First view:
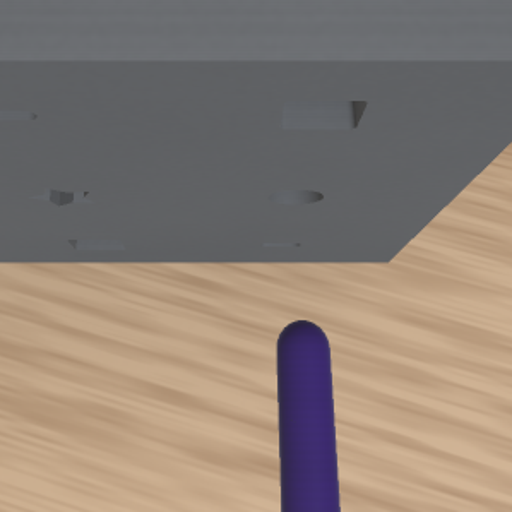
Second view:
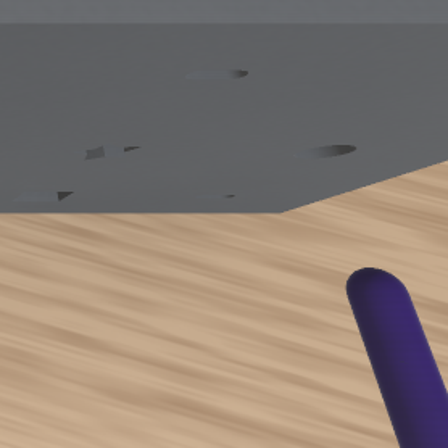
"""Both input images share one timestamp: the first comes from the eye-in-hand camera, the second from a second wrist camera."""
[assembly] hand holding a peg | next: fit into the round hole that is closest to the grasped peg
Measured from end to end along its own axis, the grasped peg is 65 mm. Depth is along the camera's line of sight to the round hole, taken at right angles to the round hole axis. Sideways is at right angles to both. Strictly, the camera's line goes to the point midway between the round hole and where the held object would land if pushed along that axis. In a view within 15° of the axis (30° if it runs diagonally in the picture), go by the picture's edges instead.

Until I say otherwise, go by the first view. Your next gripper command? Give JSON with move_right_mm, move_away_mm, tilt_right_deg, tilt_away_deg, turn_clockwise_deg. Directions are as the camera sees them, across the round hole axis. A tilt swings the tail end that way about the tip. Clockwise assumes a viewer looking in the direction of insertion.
{"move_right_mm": 0.0, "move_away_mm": 0.0, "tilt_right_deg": 0, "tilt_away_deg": 0, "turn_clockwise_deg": 0}
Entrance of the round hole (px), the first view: (295, 197)
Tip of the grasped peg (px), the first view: (301, 320)
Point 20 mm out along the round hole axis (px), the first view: (306, 419)
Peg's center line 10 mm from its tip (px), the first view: (307, 442)
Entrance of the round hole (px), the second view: (324, 152)
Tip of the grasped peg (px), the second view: (367, 268)
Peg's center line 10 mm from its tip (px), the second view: (409, 382)
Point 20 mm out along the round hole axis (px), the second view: (401, 361)
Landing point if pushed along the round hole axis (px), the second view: (325, 152)
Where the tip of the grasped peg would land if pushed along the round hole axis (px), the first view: (295, 197)
